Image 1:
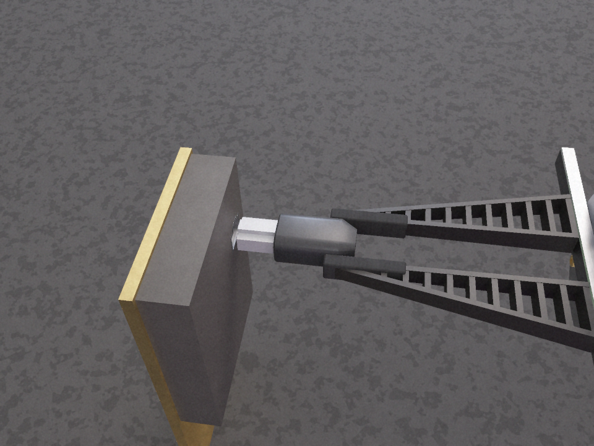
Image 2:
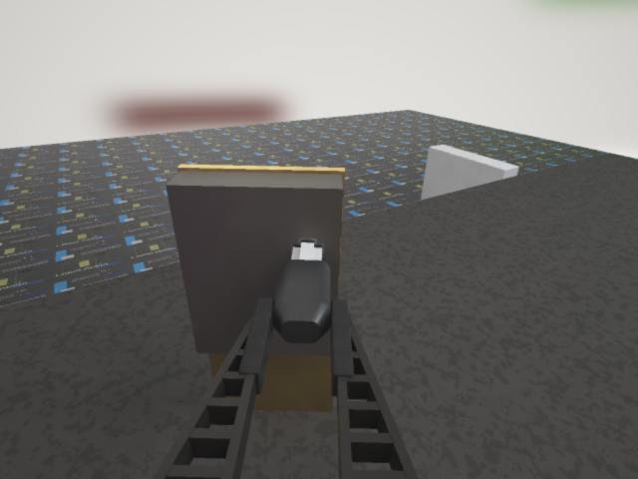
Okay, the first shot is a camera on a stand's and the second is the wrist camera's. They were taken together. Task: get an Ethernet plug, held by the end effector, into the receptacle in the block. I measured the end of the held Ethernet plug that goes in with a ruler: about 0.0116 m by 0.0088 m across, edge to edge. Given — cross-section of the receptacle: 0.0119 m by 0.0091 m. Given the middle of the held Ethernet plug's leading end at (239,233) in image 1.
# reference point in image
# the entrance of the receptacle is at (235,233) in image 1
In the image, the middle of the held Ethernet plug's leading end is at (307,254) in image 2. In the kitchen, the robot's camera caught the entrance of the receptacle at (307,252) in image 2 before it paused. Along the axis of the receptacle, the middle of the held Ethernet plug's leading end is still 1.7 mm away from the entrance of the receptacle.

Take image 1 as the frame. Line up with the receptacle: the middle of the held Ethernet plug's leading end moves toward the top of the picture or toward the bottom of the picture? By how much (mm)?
Down, 0.1 mm

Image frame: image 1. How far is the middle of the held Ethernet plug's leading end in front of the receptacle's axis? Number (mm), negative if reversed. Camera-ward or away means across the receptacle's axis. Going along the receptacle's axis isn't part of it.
0.0

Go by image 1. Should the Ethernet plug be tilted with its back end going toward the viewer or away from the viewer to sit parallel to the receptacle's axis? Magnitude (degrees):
0 degrees
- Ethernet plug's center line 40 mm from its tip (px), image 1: (341,243)
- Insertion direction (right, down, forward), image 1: [-0.99, -0.09, 0.11]
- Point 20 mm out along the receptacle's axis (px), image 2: (305,280)
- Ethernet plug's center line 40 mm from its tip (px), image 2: (301,319)
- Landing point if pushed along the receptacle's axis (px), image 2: (307,252)
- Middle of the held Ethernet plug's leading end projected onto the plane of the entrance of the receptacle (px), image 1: (235,232)
